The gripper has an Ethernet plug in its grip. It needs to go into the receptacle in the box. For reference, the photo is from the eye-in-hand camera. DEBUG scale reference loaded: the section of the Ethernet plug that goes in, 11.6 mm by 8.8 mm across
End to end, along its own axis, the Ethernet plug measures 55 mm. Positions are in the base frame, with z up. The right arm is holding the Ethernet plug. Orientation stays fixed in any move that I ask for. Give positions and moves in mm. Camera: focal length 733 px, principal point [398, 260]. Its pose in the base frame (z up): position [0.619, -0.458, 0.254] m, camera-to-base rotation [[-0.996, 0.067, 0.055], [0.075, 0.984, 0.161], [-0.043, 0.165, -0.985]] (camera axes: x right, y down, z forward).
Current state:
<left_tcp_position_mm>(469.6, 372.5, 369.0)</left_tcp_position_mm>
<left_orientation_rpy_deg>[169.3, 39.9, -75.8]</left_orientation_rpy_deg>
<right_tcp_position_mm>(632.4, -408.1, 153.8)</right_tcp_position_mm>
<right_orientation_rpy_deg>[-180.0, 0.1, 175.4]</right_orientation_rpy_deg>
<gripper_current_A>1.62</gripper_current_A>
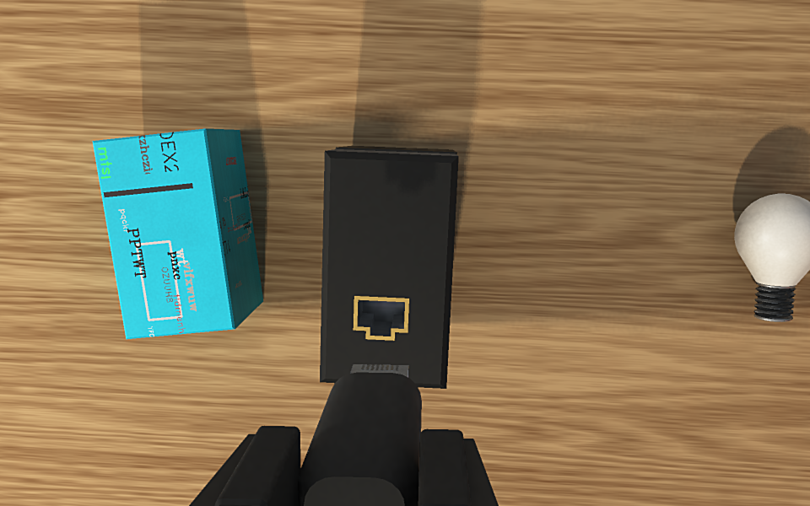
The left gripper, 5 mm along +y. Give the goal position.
(469.6, 377.5, 369.0)
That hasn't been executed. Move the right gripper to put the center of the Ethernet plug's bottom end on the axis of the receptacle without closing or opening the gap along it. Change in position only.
(1.8, -5.5, 0.0)
